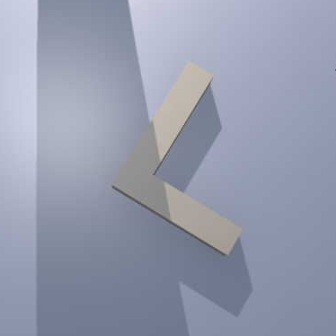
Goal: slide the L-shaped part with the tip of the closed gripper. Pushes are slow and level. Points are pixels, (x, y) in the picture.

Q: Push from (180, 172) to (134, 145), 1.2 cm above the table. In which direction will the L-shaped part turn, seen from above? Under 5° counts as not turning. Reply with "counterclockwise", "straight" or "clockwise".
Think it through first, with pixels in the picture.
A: In the picture, it goes mostly left.
The center of mass is at (173, 165).
The push's line passes through the center of mass.
Pushing left, through the center of mass, slides it with almost no turn.
Answer: straight
